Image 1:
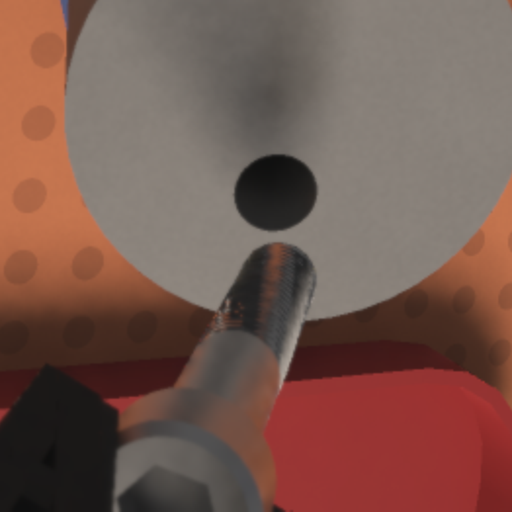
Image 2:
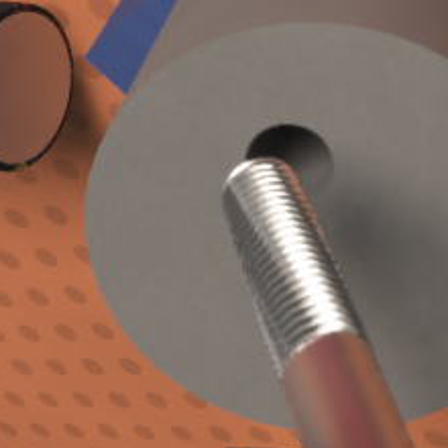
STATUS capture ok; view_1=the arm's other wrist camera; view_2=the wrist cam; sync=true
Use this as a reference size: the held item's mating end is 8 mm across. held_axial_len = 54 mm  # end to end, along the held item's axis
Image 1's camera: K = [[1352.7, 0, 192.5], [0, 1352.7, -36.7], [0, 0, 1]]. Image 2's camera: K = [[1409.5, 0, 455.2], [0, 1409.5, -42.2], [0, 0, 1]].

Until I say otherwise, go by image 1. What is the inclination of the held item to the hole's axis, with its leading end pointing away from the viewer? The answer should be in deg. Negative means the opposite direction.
16
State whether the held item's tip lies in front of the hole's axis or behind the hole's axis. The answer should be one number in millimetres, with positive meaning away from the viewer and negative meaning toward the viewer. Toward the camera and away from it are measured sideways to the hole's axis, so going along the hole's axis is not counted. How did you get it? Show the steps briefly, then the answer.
Image 1: leading end at [279, 278], hole at [275, 193]
Image 2: leading end at [260, 191], hole at [289, 163]
Let g be the gap along the axis, d the offset away from image 1's camera, and s the offset to the right in image 1
s ≈ -2.2 mm
In image 1 it looks 8.4 mm out along the axis: 0.45 g + 0.89 d + 0.01 s = 8.4
In image 2 it looks 3.3 mm out along the axis: 0.51 g - 0.37 d + 0.78 s = 3.3
Solving: g = 12.2 mm, d = 3.3 mm
So: 3.3
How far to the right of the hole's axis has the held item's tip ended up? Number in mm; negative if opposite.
-2.2
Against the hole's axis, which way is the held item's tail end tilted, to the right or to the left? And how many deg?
12° left
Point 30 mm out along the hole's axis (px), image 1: [321, 336]
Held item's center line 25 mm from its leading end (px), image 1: [240, 362]
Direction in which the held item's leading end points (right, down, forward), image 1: [0.20, -0.06, 0.98]
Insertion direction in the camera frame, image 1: [-0.08, -0.27, 0.96]
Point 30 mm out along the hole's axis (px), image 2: [242, 336]
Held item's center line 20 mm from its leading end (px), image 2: [306, 312]
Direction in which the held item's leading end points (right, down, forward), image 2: [-0.32, -0.37, 0.87]
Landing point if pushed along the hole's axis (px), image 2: [278, 131]
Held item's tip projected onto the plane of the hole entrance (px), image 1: [264, 224]
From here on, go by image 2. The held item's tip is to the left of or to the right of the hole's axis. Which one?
Left
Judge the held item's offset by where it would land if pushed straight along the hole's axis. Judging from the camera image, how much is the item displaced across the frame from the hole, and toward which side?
2.1 mm toward the left
